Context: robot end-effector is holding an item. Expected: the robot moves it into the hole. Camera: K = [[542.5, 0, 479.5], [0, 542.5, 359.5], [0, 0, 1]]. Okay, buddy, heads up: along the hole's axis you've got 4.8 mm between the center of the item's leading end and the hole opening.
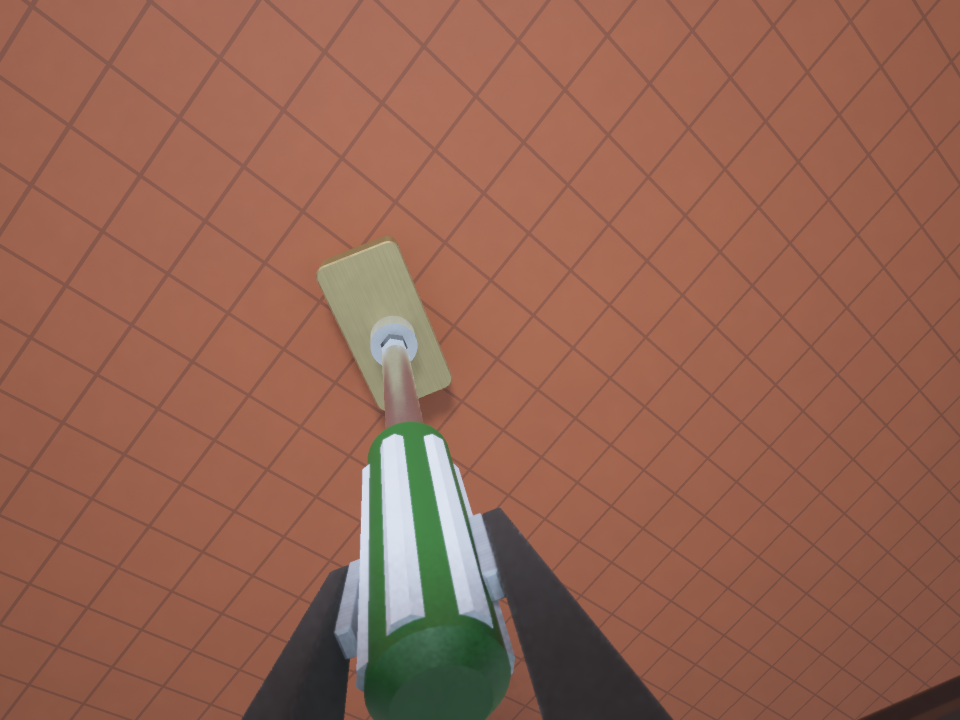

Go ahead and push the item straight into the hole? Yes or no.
No. Twist the item 3 degrees counterclockwise, as seen from its back end. Then slide it straight in.

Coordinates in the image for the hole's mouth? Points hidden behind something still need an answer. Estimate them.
(394, 346)

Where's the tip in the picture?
(394, 349)

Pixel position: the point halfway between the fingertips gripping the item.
(420, 548)

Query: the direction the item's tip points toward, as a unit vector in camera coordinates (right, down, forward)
[-0.19, -0.31, 0.93]

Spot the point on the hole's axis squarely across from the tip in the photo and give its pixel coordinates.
(394, 349)

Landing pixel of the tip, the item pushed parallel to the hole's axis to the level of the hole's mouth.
(394, 346)

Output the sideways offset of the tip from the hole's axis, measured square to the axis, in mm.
0.0 mm
